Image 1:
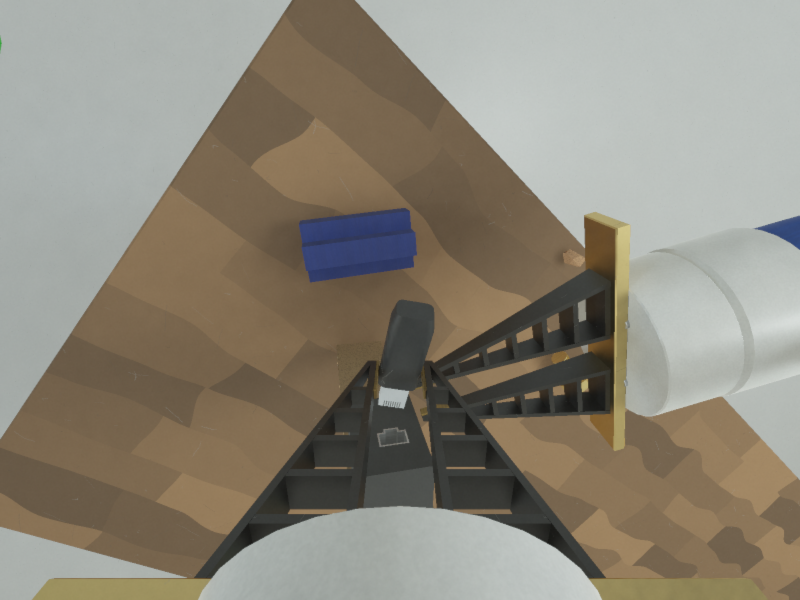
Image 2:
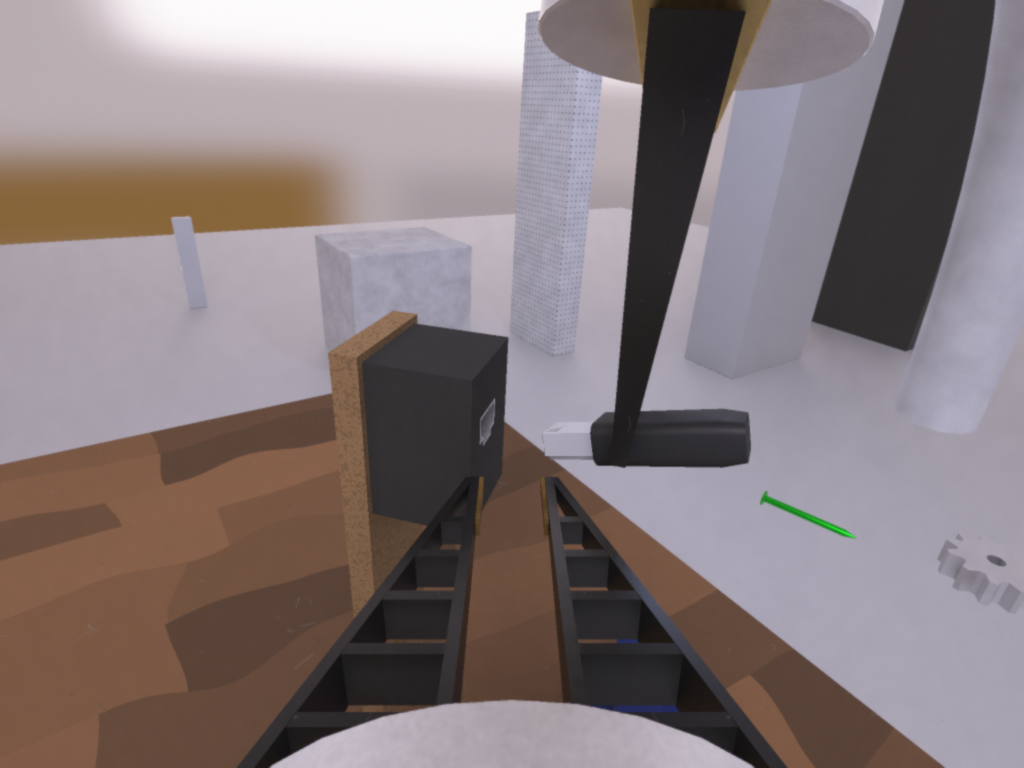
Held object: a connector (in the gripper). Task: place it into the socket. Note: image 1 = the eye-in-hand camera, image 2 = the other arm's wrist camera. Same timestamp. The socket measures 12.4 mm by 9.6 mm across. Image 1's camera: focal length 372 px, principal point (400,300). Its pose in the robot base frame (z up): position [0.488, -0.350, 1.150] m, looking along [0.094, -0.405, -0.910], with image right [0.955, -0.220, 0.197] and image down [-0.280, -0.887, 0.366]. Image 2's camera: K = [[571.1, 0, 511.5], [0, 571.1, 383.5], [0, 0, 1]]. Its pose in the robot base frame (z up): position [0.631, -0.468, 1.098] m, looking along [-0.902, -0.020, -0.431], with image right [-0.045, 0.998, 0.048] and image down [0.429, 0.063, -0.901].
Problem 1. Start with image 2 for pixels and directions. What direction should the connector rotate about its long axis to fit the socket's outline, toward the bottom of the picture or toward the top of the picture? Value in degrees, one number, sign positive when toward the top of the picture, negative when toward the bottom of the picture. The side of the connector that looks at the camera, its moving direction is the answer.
-11

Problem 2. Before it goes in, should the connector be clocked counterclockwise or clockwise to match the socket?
counterclockwise

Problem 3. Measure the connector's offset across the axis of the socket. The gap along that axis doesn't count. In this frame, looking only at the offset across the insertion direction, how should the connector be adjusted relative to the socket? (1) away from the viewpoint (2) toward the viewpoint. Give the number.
2

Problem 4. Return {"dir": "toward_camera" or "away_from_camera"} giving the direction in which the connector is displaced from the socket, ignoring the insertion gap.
{"dir": "away_from_camera"}

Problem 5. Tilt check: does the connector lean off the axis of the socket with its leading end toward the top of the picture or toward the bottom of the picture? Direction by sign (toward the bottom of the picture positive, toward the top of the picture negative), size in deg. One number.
10

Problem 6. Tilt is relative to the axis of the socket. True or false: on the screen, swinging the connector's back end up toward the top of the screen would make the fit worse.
True

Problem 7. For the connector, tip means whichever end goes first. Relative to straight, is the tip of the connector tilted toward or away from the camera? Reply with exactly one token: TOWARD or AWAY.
AWAY

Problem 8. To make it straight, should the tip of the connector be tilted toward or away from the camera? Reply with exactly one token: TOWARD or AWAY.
TOWARD
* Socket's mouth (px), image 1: (392,438)
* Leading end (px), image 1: (391,401)
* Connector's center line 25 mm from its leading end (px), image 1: (401,363)
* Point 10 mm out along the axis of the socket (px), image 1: (392,420)
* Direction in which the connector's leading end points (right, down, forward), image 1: [-0.18, 0.79, 0.59]
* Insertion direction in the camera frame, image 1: [0.00, 0.93, 0.37]
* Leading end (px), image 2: (550,438)
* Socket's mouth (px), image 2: (487,420)
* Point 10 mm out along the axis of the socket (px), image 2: (519,426)
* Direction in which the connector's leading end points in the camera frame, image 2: [-0.89, 0.05, 0.44]
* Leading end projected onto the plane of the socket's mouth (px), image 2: (487,427)
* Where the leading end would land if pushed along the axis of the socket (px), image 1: (391,434)

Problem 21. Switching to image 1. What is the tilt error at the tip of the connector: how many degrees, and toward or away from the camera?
15° away from the camera

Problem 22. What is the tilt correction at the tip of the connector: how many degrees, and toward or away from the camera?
15° toward the camera

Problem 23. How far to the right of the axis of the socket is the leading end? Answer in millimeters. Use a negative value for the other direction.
-1

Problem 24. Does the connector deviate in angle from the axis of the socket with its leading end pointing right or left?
Left
